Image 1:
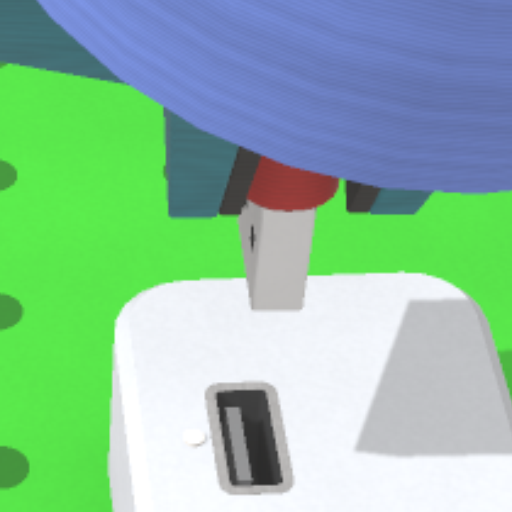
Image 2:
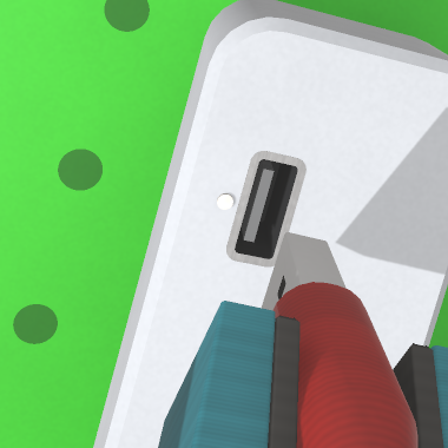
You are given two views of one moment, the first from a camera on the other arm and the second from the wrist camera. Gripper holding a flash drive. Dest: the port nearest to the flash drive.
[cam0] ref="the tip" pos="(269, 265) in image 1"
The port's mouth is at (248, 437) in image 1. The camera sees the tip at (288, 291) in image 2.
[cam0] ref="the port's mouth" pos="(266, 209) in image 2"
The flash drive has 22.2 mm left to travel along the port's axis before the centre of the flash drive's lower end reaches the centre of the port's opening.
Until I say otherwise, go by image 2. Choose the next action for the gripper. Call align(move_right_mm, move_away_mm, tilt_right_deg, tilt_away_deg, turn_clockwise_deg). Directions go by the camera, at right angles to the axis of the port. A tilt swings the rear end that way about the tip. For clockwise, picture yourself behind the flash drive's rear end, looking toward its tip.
align(-0.1, 0.1, 0, 0, -1)

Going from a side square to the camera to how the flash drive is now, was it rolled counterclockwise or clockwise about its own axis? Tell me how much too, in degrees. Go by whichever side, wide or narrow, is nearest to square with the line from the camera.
clockwise, 31°
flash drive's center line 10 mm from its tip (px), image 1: (279, 178)
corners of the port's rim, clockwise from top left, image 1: (214, 391), (265, 389), (283, 484), (230, 487)
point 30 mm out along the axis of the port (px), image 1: (277, 198)
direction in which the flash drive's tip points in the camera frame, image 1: [-0.02, 0.66, 0.75]
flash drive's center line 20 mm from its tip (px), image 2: (321, 414)
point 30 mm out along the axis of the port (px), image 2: (298, 333)
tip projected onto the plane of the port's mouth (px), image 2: (266, 208)
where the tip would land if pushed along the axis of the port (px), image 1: (248, 436)
